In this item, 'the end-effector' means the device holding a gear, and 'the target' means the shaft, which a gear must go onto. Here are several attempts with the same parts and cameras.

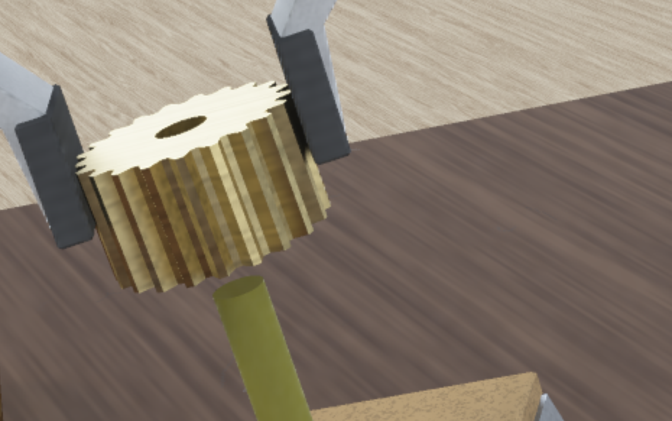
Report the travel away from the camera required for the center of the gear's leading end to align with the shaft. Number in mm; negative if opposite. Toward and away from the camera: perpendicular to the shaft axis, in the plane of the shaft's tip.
-3.2

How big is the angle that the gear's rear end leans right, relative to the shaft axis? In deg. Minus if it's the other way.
-1

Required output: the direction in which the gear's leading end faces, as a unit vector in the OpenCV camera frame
[0.32, 0.91, 0.26]

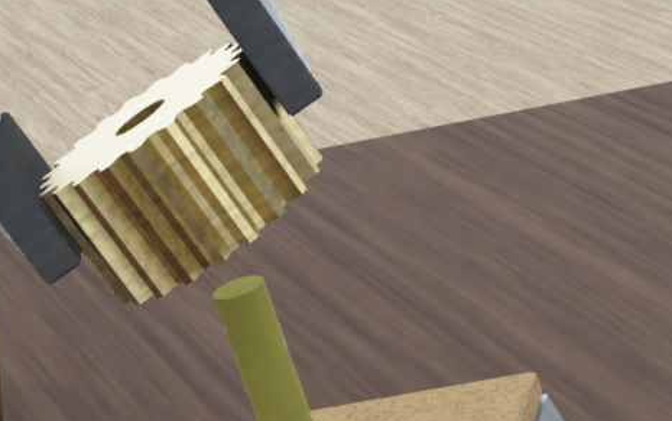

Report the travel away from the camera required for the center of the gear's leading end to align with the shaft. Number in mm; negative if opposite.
18.4

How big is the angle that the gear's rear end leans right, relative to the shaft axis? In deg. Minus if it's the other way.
-16

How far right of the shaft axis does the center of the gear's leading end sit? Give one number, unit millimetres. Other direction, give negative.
0.5

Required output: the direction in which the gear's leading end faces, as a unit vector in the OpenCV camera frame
[0.56, 0.79, 0.24]

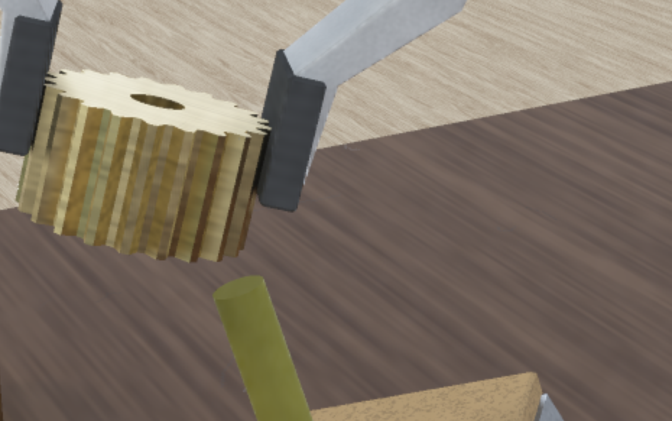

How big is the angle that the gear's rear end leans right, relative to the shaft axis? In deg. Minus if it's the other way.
31

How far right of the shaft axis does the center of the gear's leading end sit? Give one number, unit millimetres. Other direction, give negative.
-11.9

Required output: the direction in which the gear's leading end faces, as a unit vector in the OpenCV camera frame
[-0.23, 0.95, 0.19]

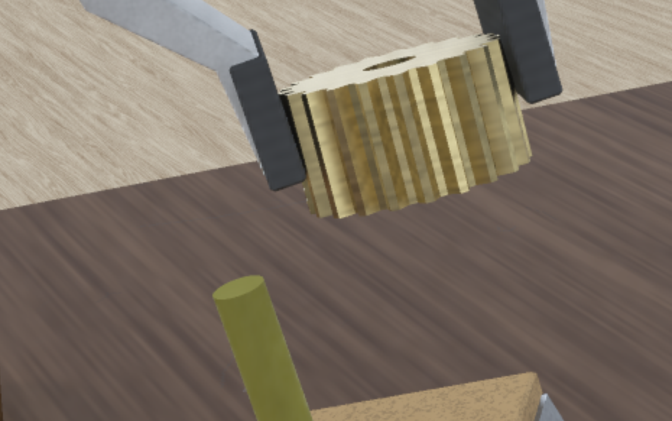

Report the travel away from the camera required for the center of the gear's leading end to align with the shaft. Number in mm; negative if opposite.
-1.3

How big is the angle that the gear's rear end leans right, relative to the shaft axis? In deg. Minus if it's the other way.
4

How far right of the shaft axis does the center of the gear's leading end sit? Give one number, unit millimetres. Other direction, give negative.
31.3

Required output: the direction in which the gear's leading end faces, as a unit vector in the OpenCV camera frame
[0.26, 0.96, 0.13]
